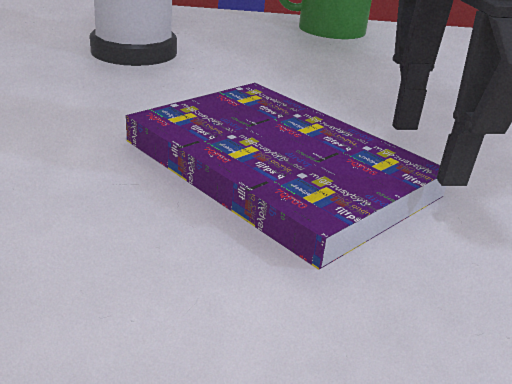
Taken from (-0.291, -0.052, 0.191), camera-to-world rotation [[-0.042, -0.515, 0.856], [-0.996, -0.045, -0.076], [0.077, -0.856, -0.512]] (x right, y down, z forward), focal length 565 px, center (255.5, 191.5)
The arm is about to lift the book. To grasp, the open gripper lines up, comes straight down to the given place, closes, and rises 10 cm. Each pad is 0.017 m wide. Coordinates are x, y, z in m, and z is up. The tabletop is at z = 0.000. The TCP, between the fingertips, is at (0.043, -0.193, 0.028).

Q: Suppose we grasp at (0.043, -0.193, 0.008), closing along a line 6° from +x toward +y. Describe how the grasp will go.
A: It slips out as the fingers close.
